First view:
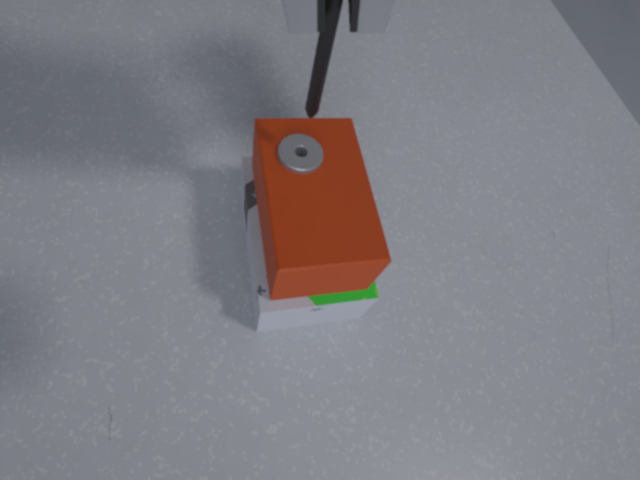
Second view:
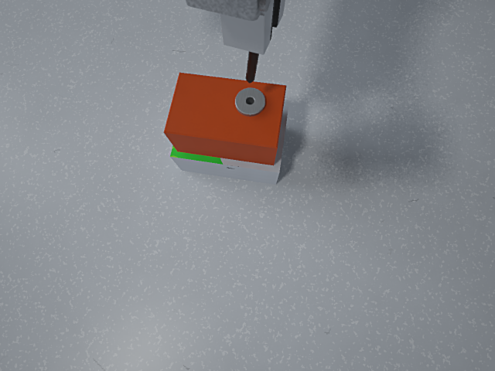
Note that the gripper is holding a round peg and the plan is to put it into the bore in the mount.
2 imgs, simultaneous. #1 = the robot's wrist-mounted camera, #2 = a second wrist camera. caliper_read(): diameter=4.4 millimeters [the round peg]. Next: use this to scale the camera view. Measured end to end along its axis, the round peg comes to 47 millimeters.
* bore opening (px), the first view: (301, 151)
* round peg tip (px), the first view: (310, 116)
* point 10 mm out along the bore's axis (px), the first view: (305, 132)
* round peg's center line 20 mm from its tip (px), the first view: (322, 58)
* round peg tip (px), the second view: (249, 81)
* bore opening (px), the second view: (250, 100)
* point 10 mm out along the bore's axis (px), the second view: (249, 89)
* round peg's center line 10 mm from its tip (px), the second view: (251, 68)
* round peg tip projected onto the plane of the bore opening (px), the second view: (250, 101)
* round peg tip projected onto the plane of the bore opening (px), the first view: (302, 150)
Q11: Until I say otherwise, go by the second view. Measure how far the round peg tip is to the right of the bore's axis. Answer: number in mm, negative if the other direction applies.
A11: 0.0
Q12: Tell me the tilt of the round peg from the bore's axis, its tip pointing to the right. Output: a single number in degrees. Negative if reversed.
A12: -6
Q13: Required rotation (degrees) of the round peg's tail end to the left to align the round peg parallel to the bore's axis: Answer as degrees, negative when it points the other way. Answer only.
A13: 6
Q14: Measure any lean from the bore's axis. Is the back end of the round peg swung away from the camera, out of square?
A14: No
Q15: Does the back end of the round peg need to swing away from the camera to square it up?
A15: Yes
